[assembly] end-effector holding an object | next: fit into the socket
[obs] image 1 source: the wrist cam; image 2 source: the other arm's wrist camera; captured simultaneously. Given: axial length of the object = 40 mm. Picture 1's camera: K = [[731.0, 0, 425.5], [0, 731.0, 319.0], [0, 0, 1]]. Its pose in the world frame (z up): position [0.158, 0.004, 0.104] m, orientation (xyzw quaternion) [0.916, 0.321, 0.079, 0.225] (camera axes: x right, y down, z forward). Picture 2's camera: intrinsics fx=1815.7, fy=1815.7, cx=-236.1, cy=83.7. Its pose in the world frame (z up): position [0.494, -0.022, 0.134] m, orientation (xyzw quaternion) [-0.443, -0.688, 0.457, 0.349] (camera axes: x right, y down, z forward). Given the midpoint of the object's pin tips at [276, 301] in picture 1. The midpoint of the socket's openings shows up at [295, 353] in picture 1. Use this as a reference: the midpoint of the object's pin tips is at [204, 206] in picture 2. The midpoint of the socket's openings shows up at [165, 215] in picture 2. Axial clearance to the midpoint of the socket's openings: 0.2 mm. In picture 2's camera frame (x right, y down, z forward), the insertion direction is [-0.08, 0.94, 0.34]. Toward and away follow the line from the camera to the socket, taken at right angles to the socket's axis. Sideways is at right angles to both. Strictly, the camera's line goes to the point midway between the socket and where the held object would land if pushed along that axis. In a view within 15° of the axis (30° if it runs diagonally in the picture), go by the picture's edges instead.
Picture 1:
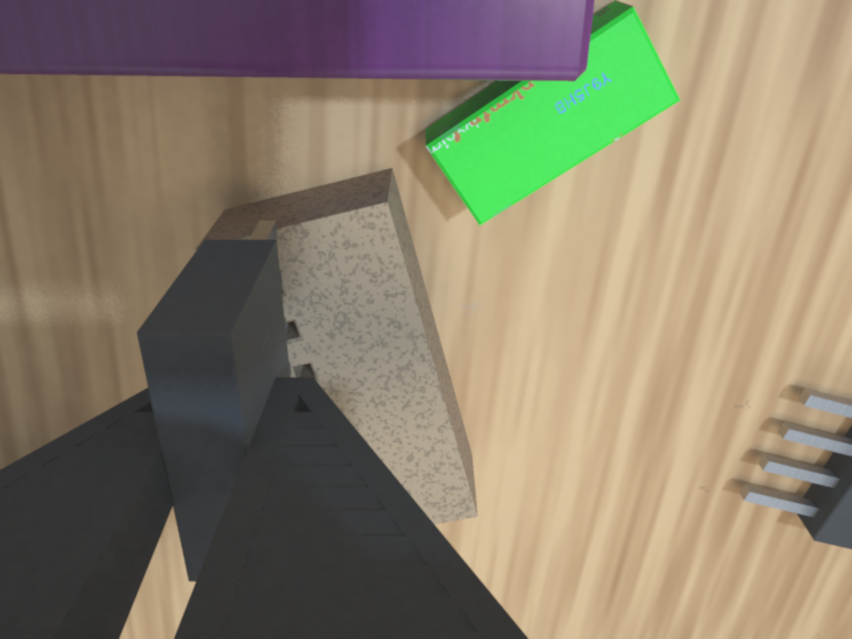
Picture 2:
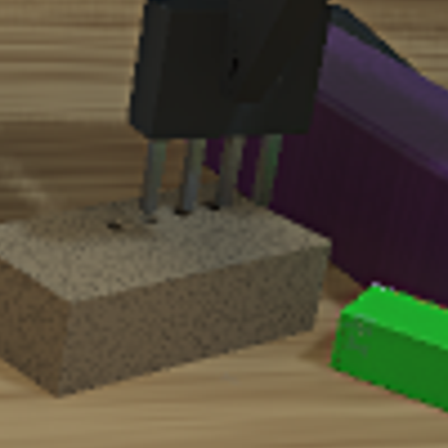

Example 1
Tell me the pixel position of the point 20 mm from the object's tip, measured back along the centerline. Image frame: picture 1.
[248, 369]
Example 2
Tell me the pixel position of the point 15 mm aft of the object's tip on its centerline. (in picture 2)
[217, 132]
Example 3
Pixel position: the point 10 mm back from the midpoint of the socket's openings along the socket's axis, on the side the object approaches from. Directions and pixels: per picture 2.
[173, 165]
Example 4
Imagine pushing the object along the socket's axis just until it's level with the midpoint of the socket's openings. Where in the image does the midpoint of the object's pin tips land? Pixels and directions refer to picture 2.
[204, 207]
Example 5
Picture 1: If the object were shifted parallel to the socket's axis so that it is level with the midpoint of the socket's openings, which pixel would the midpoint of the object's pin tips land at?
[276, 301]
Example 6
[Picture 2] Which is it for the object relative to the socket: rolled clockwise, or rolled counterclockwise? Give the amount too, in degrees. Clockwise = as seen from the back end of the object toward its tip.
14° clockwise
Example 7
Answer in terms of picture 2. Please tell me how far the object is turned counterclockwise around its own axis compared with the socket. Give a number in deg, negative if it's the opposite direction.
-14
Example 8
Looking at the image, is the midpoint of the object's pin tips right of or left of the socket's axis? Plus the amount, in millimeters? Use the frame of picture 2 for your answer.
6.7 mm right
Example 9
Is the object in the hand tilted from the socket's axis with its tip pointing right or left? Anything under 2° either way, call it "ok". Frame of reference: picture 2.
ok
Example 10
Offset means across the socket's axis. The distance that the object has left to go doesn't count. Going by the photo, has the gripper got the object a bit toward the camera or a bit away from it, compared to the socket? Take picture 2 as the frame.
A bit away from the camera, 7.0 mm.
